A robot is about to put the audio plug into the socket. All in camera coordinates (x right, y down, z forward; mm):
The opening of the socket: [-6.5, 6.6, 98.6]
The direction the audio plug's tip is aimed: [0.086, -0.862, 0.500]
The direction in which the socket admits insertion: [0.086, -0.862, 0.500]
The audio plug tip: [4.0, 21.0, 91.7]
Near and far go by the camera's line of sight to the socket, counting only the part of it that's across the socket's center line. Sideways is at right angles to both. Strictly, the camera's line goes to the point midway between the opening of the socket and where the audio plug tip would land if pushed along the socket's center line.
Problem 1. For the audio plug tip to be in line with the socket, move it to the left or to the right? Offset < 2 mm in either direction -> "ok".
left

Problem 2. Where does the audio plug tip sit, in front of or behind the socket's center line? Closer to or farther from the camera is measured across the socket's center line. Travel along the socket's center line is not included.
behind

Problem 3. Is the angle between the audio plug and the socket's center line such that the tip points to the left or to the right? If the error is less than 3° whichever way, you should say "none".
none
